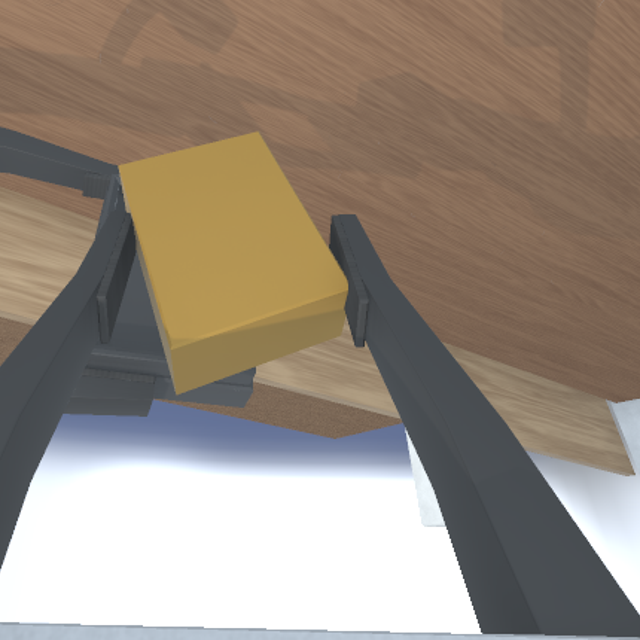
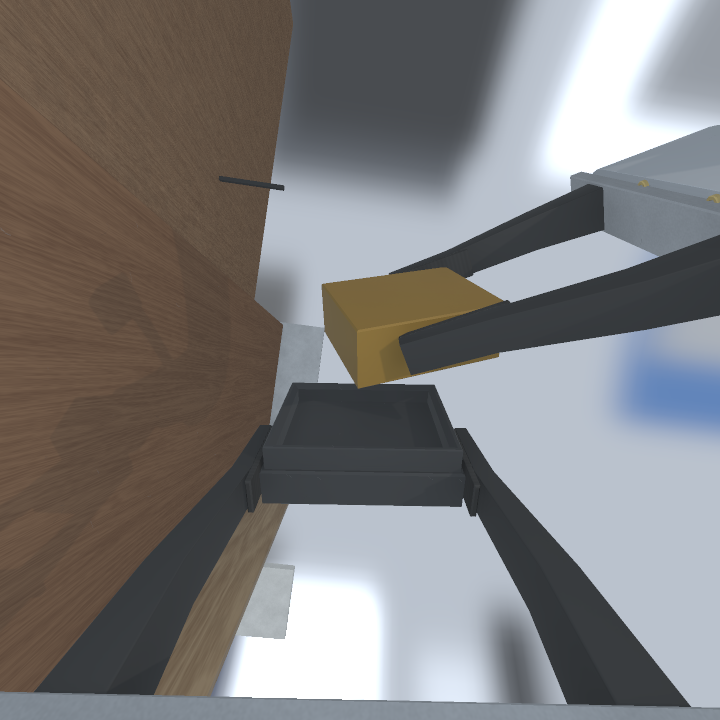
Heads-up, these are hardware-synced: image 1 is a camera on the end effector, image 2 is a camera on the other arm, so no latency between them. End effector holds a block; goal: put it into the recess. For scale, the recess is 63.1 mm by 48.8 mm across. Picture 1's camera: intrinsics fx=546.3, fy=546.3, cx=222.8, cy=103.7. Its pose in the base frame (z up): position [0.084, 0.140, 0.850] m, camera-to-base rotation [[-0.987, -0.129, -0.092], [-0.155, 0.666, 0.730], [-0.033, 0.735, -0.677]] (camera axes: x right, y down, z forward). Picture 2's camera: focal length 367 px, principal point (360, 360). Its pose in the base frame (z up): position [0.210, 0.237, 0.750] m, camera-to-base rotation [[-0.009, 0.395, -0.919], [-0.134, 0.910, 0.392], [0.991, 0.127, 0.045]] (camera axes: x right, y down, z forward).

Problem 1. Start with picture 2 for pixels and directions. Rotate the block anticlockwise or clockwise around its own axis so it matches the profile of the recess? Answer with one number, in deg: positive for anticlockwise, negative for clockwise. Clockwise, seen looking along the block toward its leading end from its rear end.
-20

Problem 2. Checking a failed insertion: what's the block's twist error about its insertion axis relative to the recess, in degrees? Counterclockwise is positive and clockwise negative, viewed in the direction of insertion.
20°

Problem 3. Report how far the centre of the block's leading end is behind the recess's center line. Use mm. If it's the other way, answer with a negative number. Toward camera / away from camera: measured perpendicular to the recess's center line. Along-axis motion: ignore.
13

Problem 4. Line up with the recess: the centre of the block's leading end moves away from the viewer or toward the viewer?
toward

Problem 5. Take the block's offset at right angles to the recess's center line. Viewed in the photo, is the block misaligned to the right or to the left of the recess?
Right

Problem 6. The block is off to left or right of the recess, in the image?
Right

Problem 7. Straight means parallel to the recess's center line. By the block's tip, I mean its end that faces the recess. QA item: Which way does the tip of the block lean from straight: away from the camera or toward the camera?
The tip leans 12° away from the camera.

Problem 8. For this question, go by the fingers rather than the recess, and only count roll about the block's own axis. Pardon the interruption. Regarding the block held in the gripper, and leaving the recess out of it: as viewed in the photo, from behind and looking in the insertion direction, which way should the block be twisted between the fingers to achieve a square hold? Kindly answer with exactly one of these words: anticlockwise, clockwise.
clockwise

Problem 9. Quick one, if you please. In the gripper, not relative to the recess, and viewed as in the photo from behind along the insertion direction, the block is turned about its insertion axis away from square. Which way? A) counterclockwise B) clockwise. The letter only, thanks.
A
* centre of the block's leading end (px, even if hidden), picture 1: (223, 270)
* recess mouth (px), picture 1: (175, 260)
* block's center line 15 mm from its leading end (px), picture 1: (223, 238)
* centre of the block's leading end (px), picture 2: (406, 344)
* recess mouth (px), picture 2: (363, 410)
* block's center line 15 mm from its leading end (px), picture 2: (408, 312)
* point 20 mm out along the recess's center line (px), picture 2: (363, 366)
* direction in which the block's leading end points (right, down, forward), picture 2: [0.01, 0.84, 0.54]
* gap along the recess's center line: 25 mm
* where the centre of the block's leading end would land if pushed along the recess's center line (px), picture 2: (403, 398)
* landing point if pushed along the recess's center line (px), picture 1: (207, 313)
